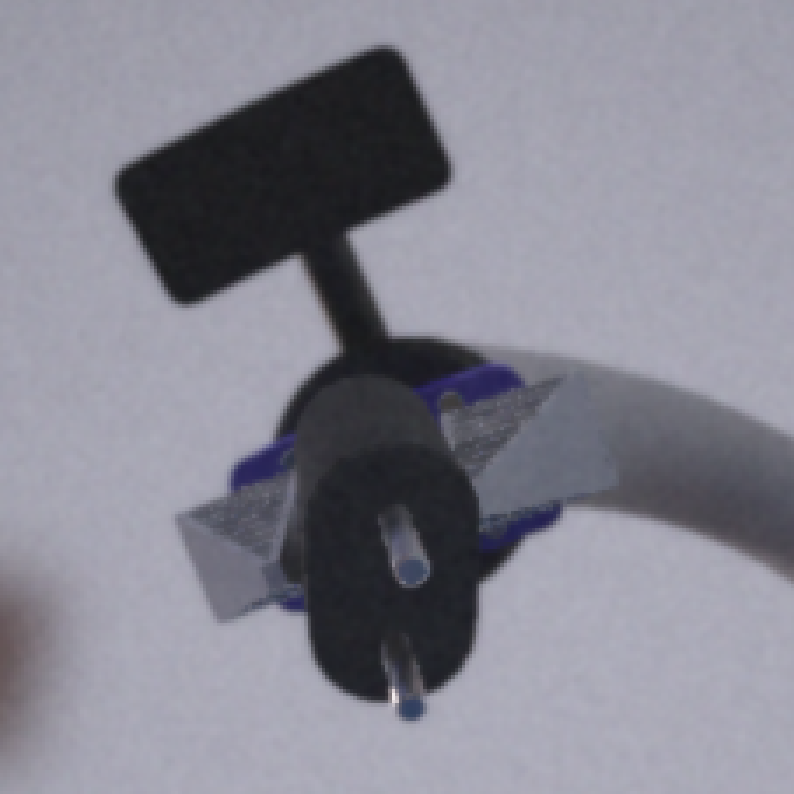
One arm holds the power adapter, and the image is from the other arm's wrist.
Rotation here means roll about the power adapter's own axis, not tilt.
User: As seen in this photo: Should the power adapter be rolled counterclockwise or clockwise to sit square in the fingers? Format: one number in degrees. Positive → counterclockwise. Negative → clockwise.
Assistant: 21
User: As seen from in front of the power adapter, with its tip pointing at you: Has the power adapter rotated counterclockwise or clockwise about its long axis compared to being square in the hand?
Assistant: Clockwise
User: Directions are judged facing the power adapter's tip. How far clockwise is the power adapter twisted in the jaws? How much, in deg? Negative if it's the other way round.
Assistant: 21
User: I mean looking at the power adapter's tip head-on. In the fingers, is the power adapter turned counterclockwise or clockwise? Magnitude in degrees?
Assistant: Clockwise, 21°
